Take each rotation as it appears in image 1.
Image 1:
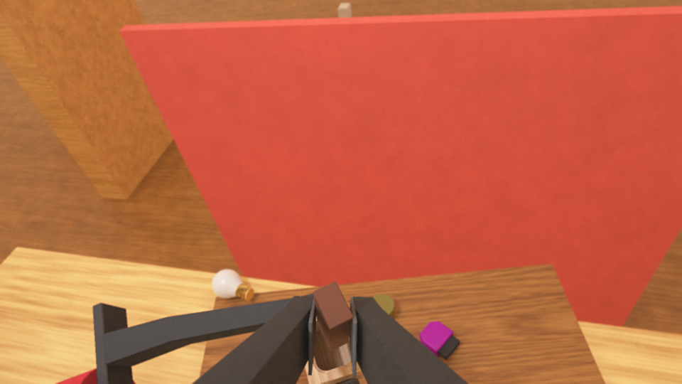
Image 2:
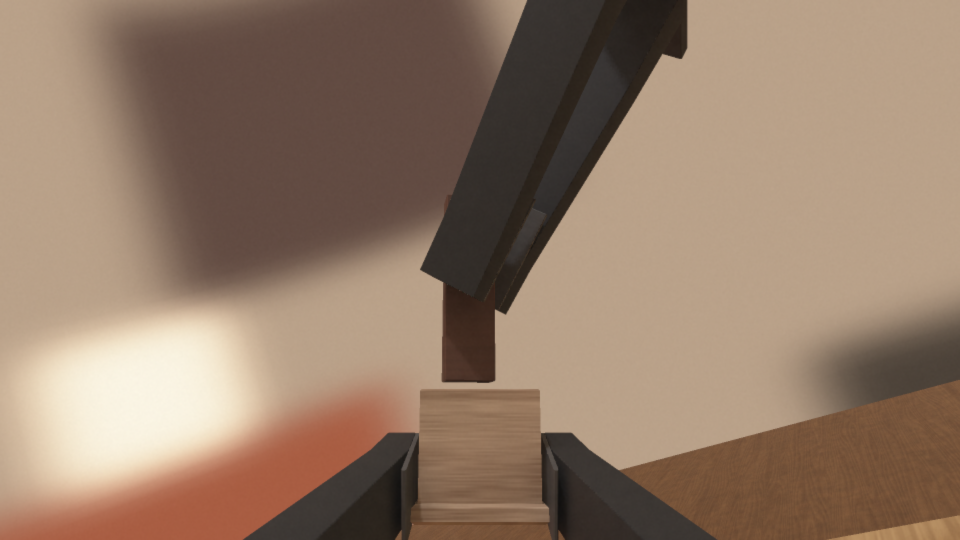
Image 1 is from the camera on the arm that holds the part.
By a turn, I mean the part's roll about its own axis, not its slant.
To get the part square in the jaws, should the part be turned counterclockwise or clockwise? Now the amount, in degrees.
Clockwise, 27°
